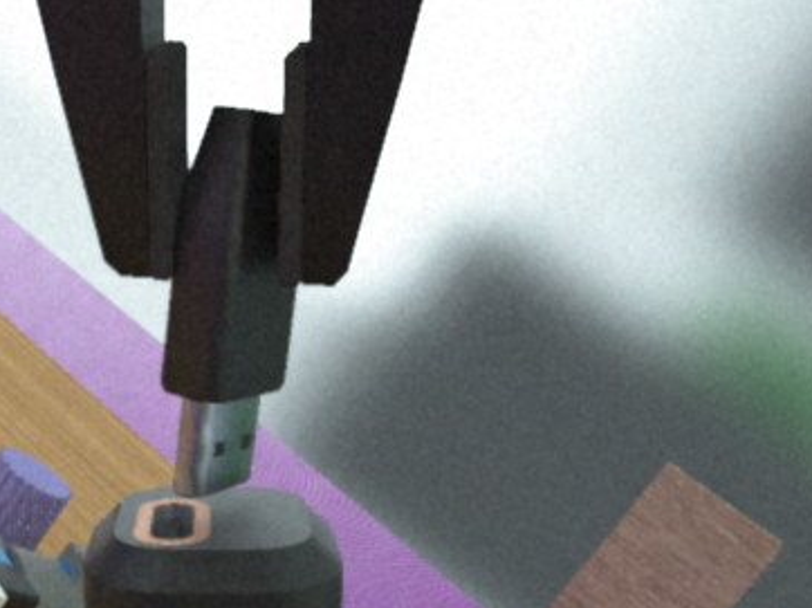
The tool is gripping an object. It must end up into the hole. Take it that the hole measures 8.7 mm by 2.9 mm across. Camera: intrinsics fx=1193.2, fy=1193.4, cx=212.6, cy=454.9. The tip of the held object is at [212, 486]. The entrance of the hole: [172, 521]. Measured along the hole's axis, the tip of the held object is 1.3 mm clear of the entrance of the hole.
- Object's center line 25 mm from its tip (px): [255, 123]
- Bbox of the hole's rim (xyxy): [149, 503, 194, 540]
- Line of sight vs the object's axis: 74 degrees
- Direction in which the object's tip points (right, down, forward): [-0.11, 0.96, 0.25]
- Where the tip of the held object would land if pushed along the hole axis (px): [212, 504]
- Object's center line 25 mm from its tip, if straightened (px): [212, 120]
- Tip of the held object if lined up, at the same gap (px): [172, 502]

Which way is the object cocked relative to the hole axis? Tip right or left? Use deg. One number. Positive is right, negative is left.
-7

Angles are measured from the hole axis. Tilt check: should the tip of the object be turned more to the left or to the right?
right

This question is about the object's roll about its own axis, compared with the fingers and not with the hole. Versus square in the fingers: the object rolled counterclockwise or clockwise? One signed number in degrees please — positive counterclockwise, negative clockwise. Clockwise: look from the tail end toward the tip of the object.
-23

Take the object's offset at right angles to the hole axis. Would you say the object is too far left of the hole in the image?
No

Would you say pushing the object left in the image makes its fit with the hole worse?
No

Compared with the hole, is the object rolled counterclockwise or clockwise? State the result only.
Clockwise

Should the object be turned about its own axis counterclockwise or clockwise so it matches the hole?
Counterclockwise

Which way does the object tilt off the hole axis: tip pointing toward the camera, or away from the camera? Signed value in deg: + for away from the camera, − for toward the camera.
+1

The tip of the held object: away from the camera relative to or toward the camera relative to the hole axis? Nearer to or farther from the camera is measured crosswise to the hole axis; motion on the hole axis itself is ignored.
Away

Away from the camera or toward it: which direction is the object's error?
Away from the camera.
